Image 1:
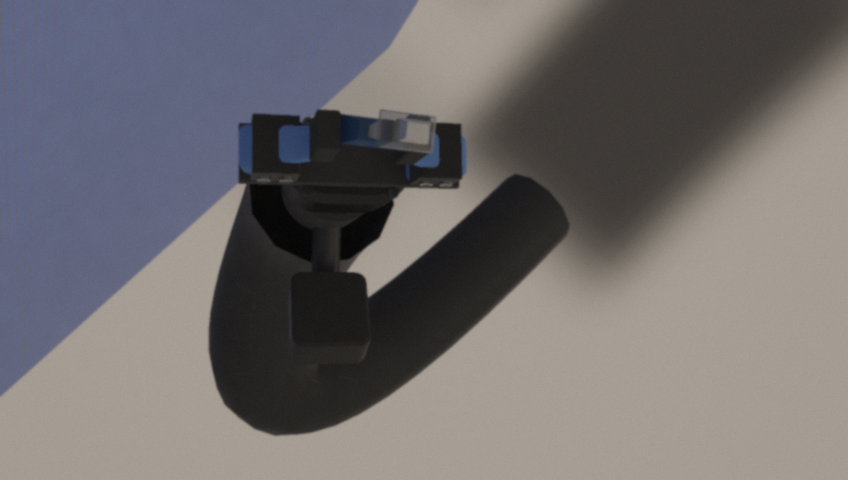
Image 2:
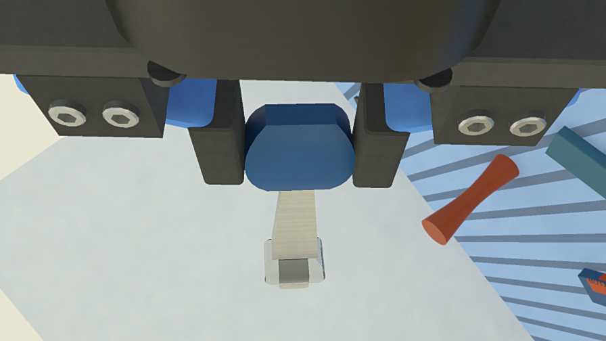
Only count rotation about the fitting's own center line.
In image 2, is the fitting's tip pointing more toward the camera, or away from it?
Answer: away
